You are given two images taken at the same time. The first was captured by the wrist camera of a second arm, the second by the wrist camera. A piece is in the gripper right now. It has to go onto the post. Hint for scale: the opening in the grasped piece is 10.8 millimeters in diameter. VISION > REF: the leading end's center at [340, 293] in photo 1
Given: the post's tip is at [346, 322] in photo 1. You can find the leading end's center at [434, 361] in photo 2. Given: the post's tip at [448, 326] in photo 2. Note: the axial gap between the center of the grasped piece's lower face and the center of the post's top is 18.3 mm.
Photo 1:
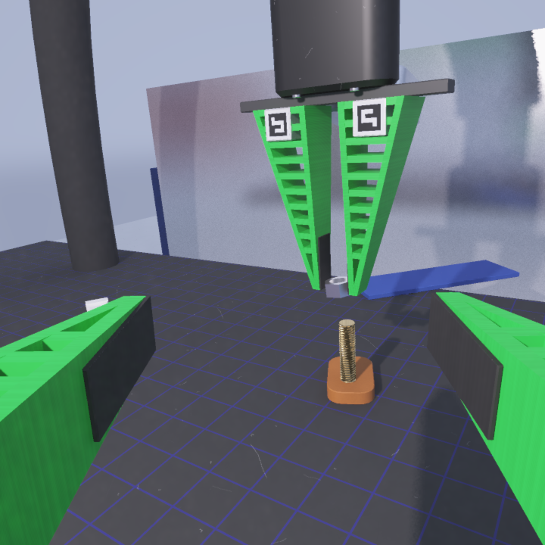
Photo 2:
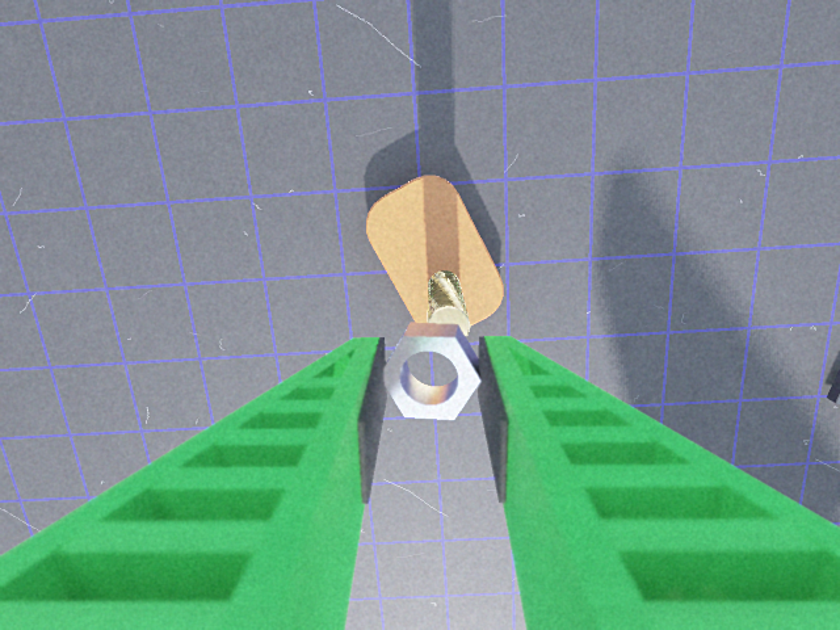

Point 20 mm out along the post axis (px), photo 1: [346, 291]
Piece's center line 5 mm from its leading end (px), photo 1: [339, 286]
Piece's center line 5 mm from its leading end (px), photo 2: [431, 371]
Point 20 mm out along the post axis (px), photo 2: [452, 359]
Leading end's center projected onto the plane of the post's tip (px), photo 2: [433, 331]
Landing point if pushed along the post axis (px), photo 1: [340, 322]

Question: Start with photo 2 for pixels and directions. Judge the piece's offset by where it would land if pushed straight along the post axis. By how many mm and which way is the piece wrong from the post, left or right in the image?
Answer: 3.6 mm left

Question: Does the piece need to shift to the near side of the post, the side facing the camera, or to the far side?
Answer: near

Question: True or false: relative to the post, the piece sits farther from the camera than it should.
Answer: True
